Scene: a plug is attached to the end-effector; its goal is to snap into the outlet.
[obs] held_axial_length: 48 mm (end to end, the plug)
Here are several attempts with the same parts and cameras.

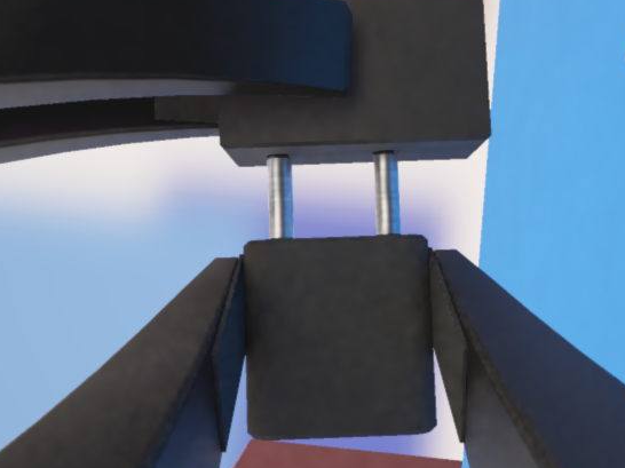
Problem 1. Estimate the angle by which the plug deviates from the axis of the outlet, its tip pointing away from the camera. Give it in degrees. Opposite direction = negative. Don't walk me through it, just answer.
0
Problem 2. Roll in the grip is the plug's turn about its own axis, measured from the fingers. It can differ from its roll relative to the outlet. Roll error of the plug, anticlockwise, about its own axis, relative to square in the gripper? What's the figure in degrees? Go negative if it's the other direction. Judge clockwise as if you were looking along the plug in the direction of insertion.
0
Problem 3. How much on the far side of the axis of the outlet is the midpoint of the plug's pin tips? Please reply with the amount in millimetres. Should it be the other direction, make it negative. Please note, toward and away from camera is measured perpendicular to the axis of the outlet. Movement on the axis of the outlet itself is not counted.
0.0
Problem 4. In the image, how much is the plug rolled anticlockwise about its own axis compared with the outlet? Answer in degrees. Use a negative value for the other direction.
0
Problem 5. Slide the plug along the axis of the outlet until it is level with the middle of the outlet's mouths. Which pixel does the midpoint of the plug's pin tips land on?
(332, 154)
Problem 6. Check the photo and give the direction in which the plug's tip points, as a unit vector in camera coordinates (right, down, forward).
[-0.04, -0.99, 0.11]

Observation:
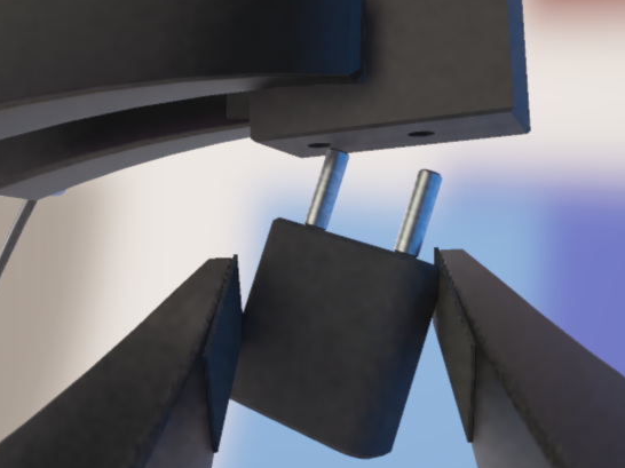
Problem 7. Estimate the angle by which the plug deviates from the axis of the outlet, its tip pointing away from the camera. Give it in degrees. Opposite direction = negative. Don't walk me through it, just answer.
-1
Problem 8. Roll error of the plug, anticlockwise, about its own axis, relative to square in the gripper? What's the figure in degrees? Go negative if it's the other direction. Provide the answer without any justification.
30
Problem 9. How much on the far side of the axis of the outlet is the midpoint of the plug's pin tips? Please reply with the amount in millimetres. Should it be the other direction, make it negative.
1.0
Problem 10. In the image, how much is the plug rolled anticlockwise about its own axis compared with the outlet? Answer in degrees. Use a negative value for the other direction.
7
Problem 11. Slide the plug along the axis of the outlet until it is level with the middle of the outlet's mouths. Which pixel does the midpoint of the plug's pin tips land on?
(382, 140)
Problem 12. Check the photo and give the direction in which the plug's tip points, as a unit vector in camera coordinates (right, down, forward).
[0.30, -0.95, 0.07]

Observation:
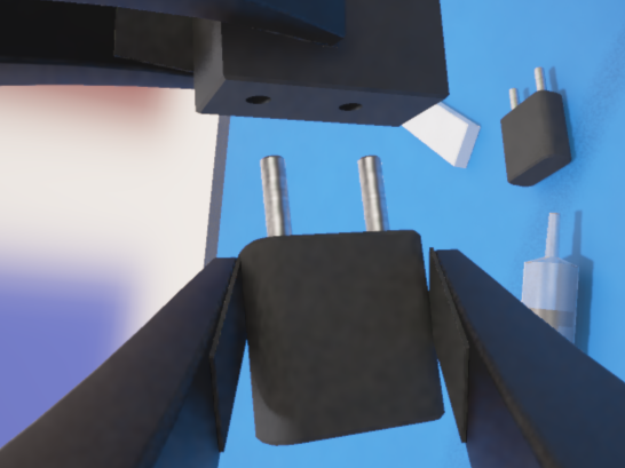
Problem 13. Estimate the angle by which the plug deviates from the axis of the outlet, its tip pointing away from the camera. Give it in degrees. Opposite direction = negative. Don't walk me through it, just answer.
1
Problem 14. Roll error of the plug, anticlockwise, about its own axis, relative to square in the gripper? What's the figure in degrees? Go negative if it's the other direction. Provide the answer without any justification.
-23
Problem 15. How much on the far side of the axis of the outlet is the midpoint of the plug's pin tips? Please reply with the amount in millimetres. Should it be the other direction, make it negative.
-4.8
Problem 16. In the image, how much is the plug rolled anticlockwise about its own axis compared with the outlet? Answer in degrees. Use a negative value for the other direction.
2
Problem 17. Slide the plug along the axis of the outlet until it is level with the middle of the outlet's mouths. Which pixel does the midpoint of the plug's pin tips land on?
(317, 94)
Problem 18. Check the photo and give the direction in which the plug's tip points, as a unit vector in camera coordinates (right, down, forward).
[-0.11, -0.98, 0.19]

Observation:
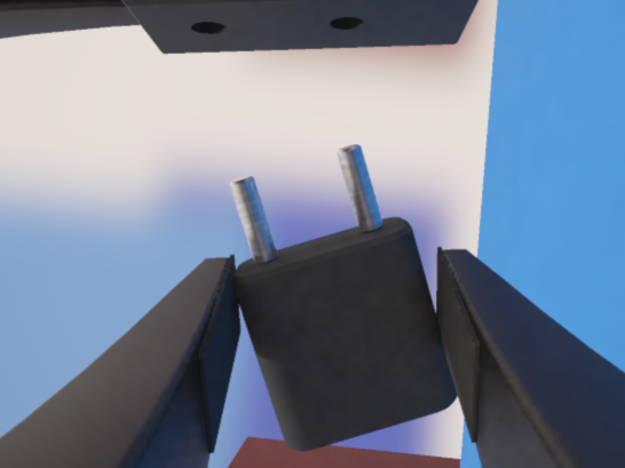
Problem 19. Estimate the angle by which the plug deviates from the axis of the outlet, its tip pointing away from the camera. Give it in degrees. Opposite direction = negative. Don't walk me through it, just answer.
-16
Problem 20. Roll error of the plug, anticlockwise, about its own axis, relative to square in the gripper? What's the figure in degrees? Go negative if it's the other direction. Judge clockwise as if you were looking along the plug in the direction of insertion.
-2
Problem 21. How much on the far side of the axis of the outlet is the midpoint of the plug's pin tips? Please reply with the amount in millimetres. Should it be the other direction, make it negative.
25.1
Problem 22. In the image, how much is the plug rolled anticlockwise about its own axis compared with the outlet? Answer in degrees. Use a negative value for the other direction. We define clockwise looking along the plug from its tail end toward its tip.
0
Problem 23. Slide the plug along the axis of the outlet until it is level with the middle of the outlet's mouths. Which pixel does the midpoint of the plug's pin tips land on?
(291, 77)
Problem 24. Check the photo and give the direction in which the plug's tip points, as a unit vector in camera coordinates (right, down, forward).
[-0.28, -0.94, -0.18]
